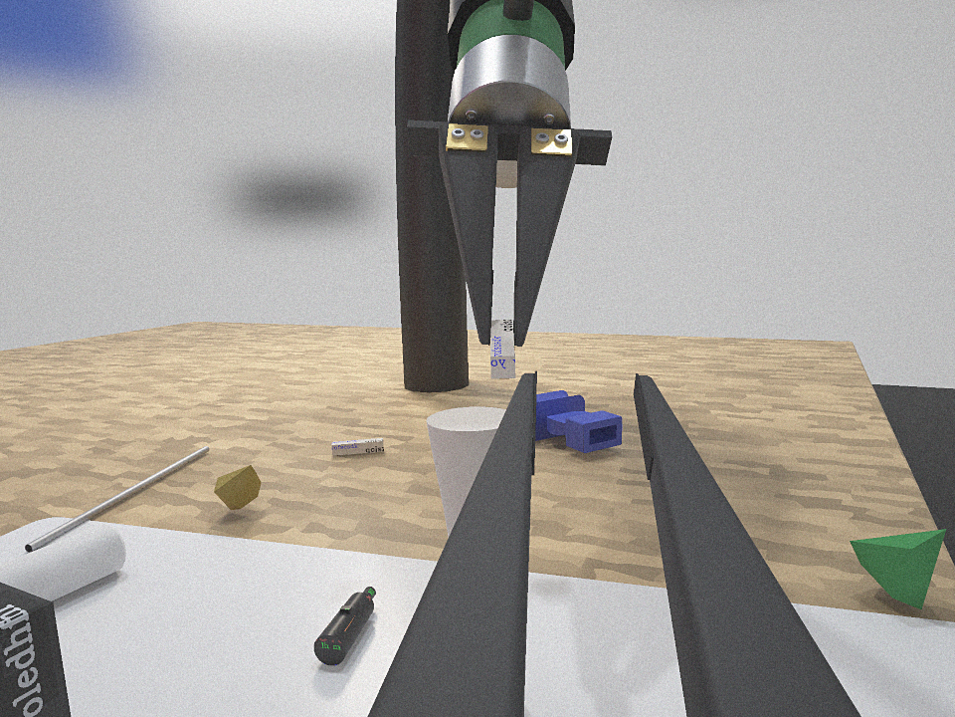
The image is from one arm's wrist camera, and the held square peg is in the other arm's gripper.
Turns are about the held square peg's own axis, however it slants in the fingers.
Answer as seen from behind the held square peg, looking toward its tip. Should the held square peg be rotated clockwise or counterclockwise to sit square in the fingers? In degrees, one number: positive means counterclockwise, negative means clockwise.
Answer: 5
